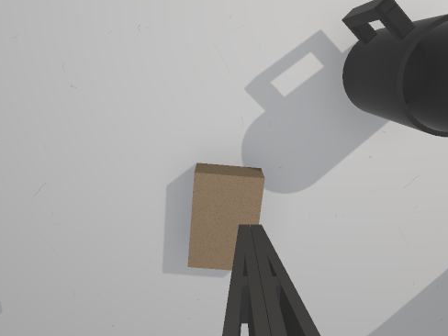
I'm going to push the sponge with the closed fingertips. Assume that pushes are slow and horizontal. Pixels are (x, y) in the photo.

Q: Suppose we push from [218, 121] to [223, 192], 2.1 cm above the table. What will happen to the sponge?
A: It slides along with almost no turn.

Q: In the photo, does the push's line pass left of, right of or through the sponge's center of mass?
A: Through it

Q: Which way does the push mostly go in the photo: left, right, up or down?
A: down
